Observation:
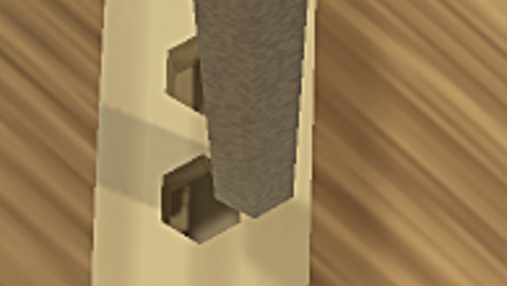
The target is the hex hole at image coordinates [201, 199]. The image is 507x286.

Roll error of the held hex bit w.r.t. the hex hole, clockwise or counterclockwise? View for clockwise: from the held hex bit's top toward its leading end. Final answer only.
counterclockwise
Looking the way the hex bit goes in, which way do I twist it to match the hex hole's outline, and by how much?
Clockwise, 3°
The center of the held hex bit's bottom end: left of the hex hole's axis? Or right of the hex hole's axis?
right
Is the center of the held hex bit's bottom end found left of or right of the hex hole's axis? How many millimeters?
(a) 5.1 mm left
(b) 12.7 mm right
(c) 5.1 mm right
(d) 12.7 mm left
c
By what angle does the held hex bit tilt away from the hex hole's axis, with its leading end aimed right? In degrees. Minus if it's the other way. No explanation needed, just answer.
-1
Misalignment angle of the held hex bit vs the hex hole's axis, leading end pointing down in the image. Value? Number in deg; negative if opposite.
10
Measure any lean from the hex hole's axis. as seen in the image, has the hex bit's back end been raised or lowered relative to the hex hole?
it's been raised.
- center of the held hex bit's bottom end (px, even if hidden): (253, 178)
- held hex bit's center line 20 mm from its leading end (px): (252, 84)
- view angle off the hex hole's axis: 10°
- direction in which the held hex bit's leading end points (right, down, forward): [-0.01, 0.16, 0.99]
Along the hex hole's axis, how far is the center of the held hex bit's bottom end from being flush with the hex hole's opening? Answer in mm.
Unclear from nearly end-on: probably 0 to 13 mm. A side view would settle it.
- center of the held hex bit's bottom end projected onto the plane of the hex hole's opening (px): (256, 193)
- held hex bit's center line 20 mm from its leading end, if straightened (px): (245, 129)
